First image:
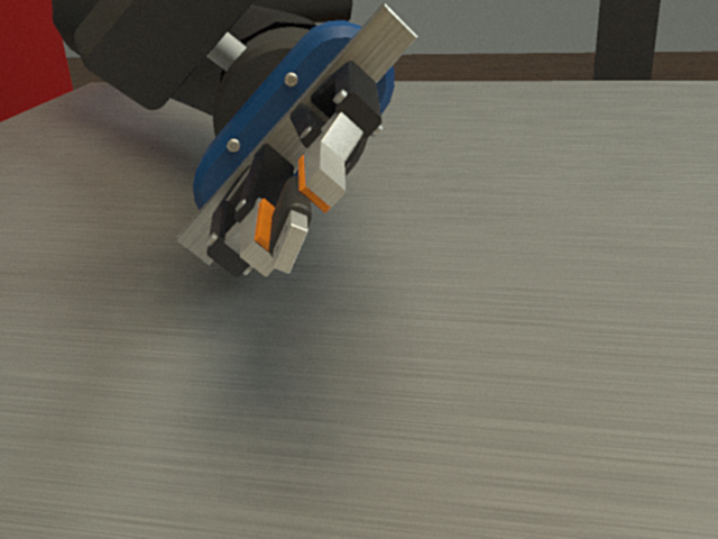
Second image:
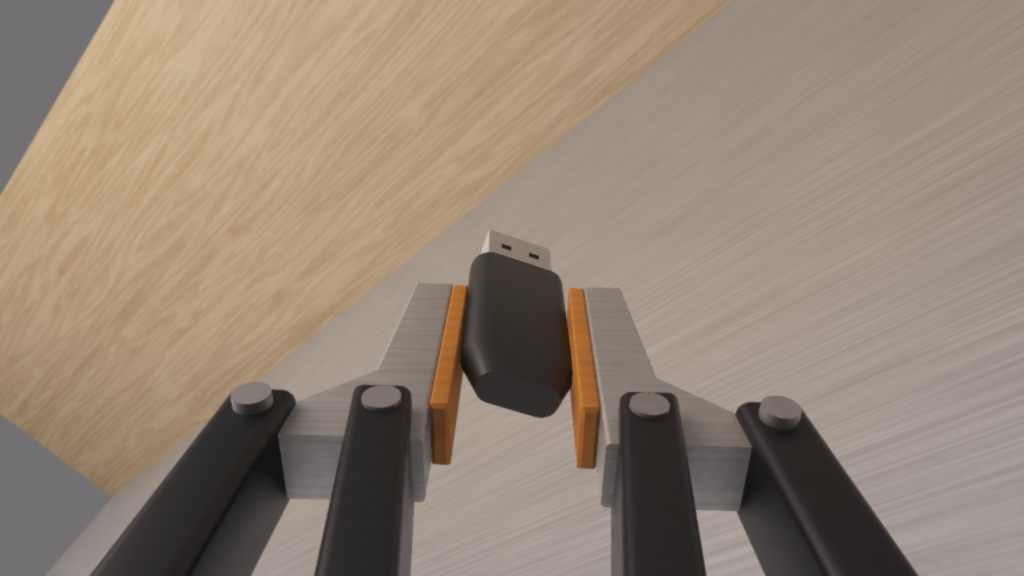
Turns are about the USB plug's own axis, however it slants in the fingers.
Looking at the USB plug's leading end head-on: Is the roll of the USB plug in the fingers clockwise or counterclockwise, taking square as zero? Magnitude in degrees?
counterclockwise, 19 degrees

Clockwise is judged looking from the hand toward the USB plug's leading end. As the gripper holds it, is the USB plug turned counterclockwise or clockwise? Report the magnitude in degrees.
clockwise, 19 degrees

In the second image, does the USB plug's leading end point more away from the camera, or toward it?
away
